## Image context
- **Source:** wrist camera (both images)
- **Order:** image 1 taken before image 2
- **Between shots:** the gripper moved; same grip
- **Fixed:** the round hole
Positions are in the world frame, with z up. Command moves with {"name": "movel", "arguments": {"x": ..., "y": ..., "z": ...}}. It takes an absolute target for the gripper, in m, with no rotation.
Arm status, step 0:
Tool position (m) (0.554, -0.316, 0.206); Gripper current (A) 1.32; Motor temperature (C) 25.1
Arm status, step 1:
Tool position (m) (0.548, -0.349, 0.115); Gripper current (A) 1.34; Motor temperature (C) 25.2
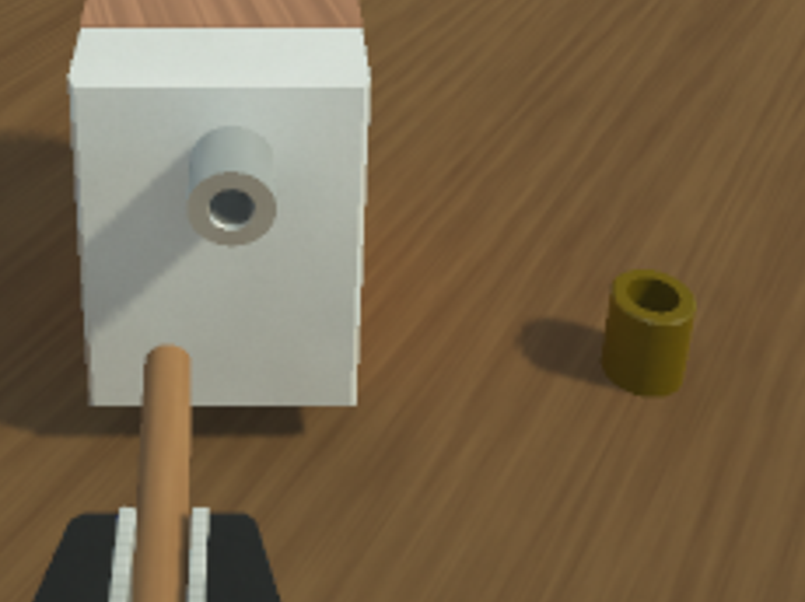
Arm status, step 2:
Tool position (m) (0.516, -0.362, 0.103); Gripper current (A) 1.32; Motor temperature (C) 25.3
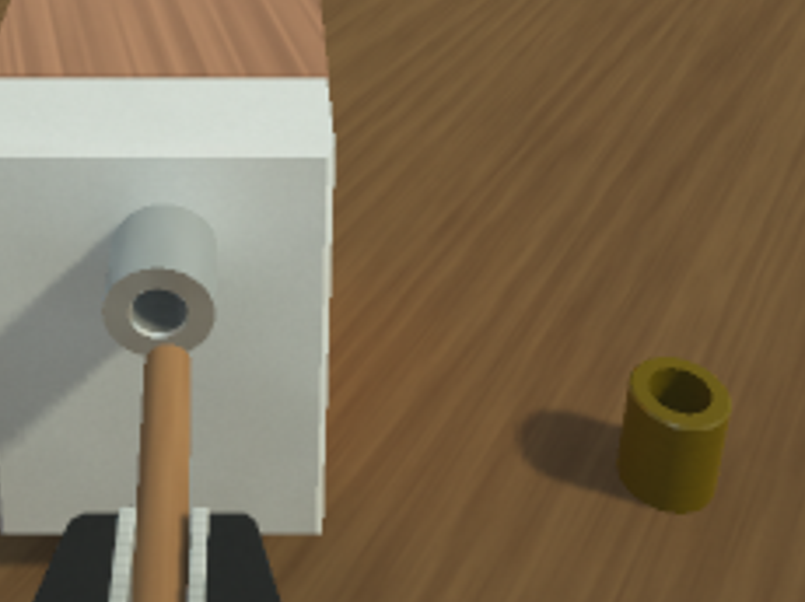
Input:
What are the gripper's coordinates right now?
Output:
(0.516, -0.362, 0.103)

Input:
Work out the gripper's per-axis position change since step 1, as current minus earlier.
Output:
(-0.032, -0.013, -0.012)
